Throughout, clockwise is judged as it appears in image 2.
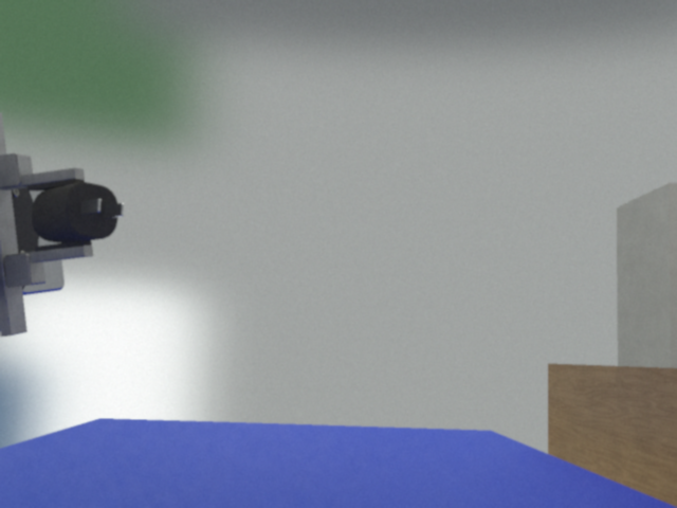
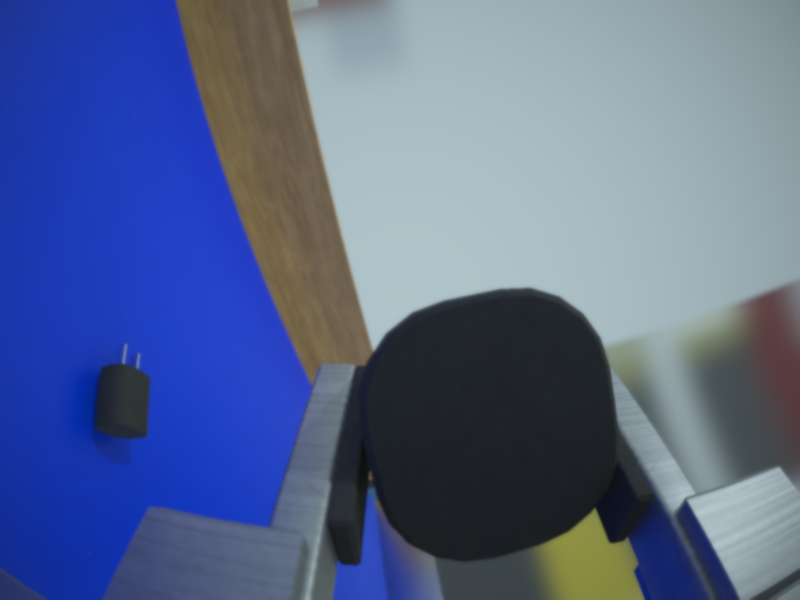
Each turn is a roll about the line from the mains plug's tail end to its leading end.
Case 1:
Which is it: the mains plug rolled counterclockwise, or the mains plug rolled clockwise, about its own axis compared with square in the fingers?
counterclockwise
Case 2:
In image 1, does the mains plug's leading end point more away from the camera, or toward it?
toward
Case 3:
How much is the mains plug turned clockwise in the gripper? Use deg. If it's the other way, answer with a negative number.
-11
